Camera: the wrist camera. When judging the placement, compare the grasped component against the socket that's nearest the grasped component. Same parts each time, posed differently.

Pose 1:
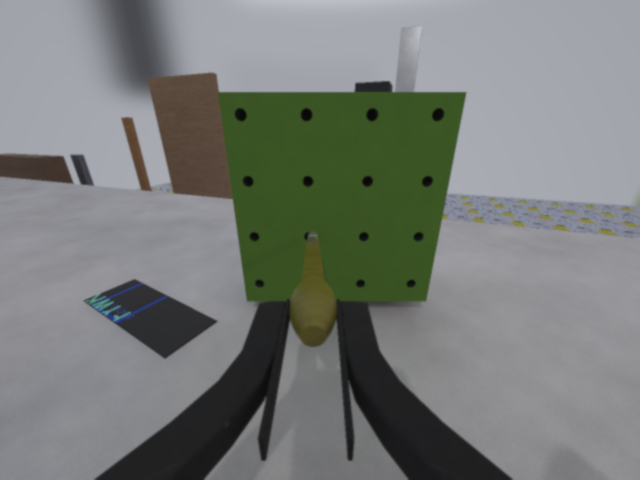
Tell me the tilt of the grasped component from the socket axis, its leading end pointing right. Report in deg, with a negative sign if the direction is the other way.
-1.9
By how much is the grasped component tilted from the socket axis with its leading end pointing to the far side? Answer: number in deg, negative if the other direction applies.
+0.8

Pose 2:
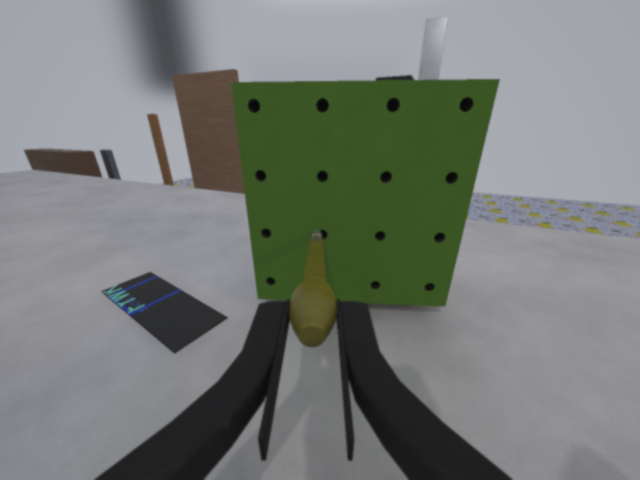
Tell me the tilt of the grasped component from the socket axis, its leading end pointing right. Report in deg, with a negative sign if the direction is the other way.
-3.6
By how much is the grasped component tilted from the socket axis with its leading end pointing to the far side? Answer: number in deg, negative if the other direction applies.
+1.4

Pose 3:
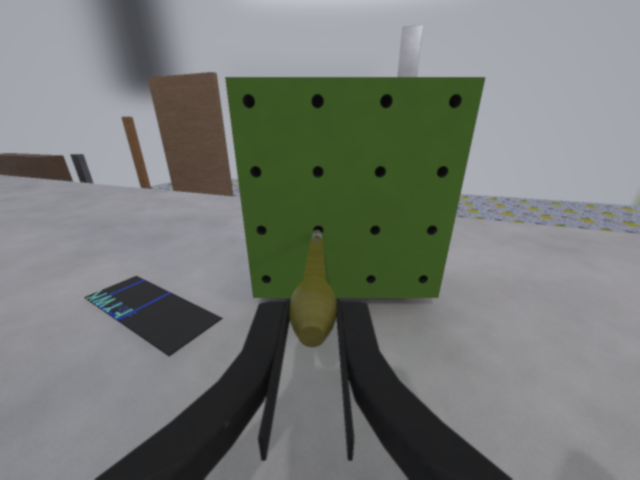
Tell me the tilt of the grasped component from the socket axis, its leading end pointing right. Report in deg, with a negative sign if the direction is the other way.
0.0
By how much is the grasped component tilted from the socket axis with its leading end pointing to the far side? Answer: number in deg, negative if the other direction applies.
0.0

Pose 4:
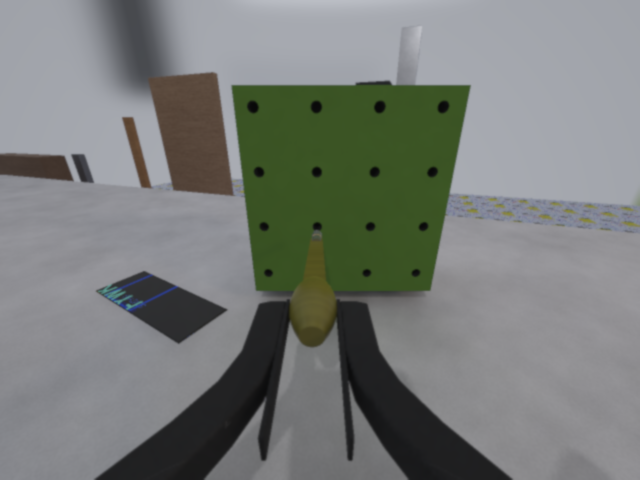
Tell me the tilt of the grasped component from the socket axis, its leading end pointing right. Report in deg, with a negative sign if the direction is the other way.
0.0
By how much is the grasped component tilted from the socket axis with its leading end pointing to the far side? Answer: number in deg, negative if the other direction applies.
0.0

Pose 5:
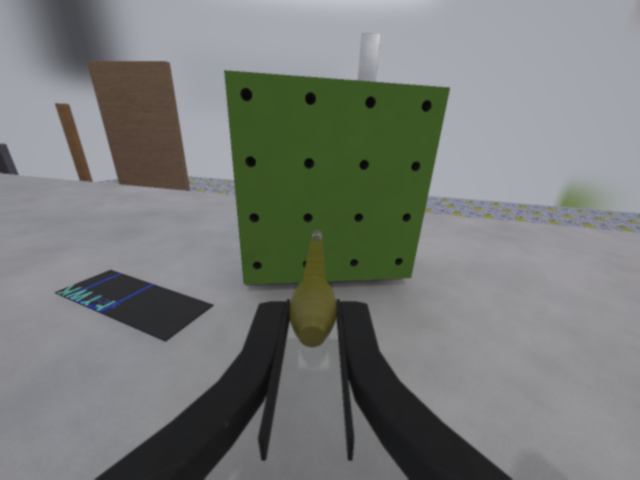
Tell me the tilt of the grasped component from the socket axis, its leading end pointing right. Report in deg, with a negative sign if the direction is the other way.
+7.6
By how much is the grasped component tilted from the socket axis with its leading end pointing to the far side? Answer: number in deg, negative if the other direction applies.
+2.3

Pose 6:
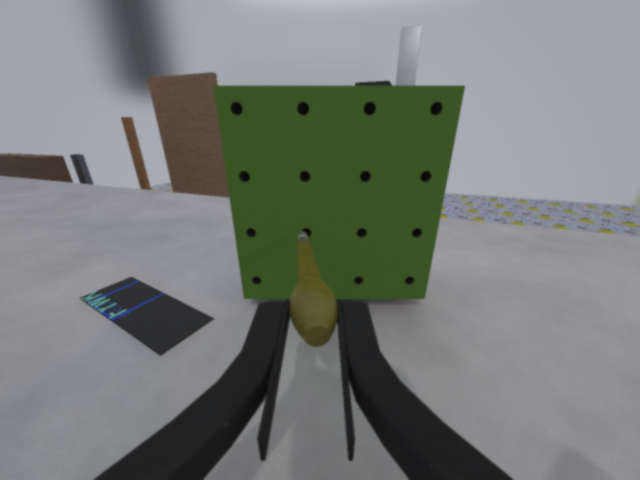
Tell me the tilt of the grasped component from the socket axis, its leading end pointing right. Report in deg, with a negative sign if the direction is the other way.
-6.9
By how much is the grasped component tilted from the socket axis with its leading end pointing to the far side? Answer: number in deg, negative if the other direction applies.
+1.8

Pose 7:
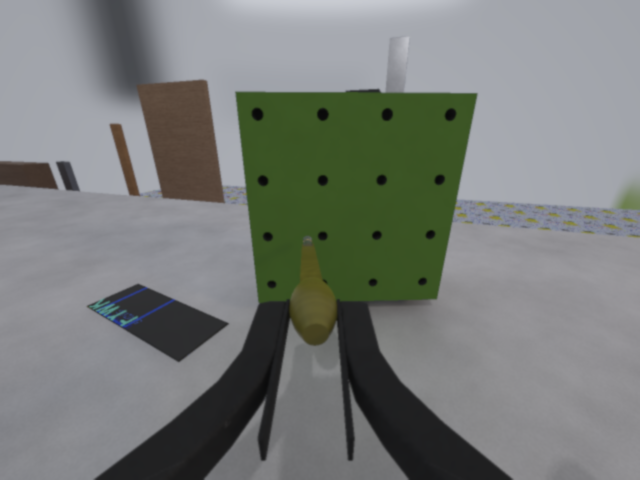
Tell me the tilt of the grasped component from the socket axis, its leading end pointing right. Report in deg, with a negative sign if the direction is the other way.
-2.7
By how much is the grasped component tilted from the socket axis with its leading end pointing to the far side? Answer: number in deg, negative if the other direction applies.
+1.7

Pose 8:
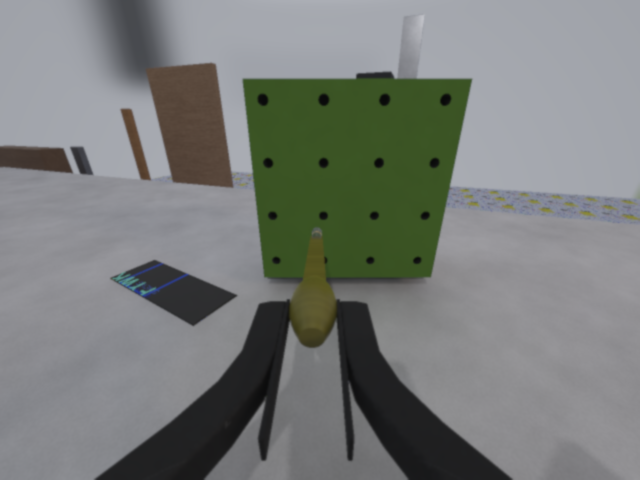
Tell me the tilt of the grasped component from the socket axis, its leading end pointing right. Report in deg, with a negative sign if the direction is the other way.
0.0
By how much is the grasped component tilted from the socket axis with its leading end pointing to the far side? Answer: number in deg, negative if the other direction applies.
0.0
